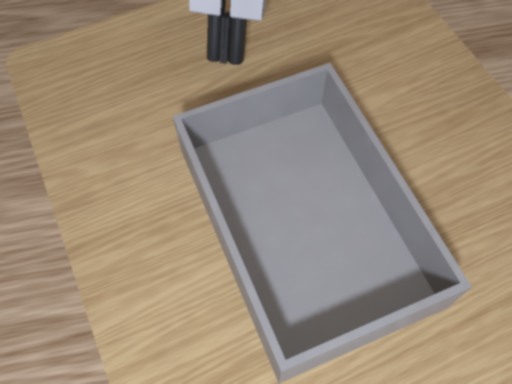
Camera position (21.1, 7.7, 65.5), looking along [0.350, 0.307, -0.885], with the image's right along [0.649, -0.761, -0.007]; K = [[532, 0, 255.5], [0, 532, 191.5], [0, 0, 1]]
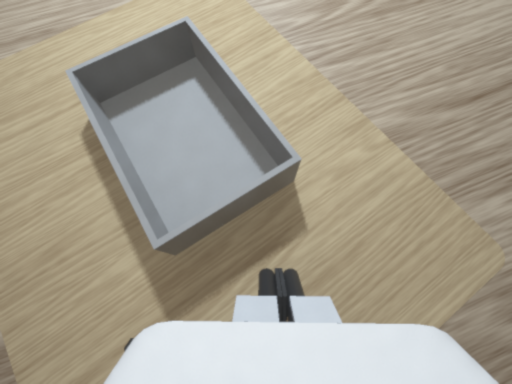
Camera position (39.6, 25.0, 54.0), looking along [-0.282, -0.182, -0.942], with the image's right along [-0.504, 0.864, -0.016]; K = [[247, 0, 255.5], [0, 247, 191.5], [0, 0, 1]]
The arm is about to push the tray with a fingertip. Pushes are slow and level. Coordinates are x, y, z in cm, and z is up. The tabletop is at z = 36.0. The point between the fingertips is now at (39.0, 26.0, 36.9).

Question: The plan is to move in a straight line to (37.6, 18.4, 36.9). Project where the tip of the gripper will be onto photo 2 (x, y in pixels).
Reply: (194, 206)

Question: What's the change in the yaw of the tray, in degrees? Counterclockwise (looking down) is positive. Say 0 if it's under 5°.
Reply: -10

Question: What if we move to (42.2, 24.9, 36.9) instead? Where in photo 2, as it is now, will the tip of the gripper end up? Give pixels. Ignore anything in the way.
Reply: (238, 316)

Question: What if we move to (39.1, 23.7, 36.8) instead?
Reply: (247, 263)
